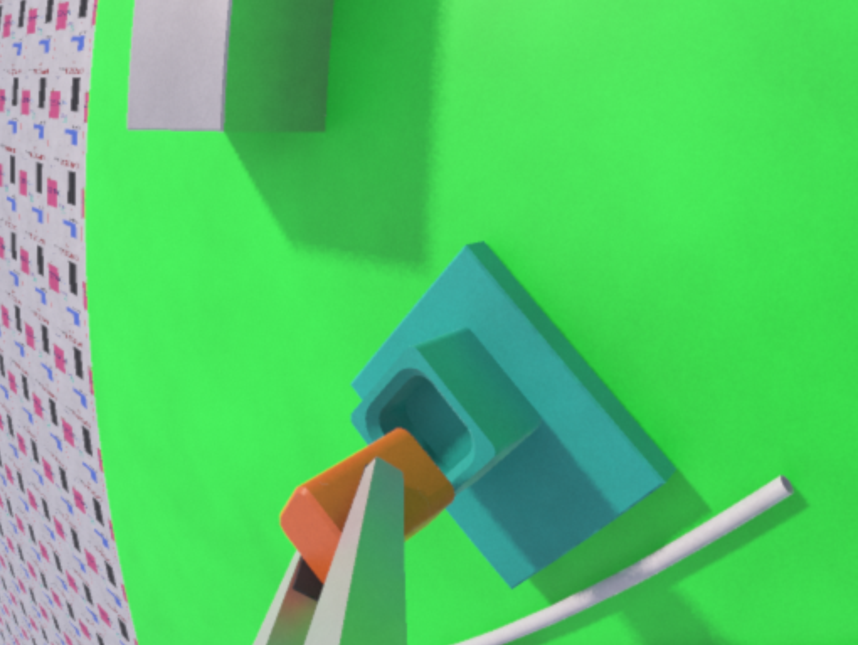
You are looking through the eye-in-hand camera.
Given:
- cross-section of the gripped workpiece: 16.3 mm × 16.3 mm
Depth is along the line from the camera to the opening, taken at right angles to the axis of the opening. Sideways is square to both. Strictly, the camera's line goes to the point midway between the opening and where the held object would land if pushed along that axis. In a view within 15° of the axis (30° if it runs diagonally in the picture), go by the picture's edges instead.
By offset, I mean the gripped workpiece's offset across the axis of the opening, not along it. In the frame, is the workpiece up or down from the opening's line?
It's down from the line in the frame.
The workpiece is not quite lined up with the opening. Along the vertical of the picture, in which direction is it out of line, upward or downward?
Downward
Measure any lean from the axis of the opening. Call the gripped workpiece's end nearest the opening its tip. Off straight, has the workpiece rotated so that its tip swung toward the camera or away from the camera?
Toward the camera
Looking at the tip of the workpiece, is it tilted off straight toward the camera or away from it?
Toward
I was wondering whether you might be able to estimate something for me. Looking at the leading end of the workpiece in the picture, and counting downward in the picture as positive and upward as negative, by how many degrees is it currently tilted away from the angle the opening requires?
-3°
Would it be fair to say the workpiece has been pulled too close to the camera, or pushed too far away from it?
pulled
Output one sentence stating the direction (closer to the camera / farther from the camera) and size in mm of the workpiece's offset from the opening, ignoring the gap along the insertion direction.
The workpiece is 1.5 mm closer to the camera.
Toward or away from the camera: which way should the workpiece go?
Away from the camera
